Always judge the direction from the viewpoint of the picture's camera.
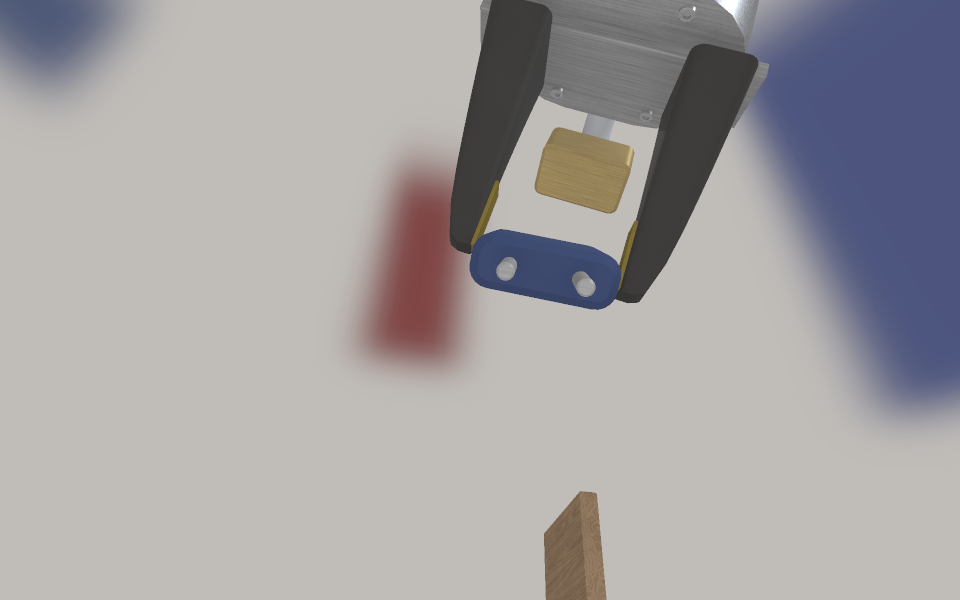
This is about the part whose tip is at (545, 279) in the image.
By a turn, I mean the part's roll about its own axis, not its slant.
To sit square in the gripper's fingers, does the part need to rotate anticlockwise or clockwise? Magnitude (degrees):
clockwise, 5 deg
